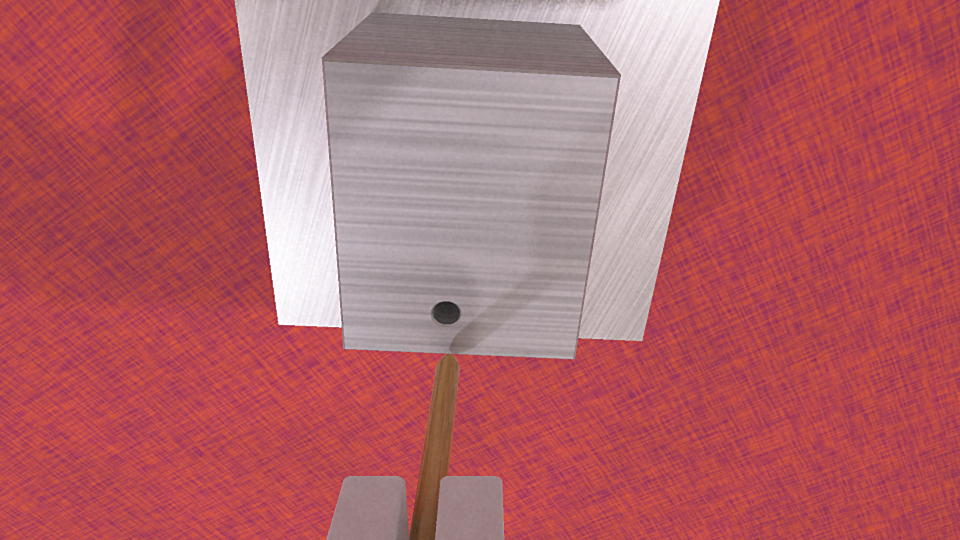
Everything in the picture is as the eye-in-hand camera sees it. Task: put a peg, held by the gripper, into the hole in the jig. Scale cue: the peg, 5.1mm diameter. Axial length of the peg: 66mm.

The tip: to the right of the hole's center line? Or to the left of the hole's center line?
Right
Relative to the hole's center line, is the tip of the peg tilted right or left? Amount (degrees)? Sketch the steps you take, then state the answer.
Tip at (449, 358)
30 mm back along its center line: (434, 469)
If it were straight, that would be at (440, 465)
The difference has a component of 5.9 px left
At about 5.69 px/mm, that's 5.9 / 5.69 = 1.0 mm
Its back end leans asin(1.0 / 30) = 2° that way, so its tip points right
Final answer: Right, 2°
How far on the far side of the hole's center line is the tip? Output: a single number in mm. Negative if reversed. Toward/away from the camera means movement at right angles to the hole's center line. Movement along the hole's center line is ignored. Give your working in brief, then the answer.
Tip at (449, 358), hole at (446, 314)
Gap along the axis ≈ 1.9 mm
Pushed straight in, it lands at (449, 353)
Its miss has a component of 38.7 px to the far side
Scale that way ≈ 3.77 px/mm
Offset = 38.7 / 3.77 = 10.3 mm
Final answer: +10.3
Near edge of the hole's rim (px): (447, 302)
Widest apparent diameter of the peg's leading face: 13 px
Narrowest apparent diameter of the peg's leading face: 10 px
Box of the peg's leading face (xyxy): [442, 353, 455, 363]
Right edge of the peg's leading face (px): (455, 359)
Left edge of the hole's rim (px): (432, 313)
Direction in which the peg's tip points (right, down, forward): [0.04, -0.54, 0.84]
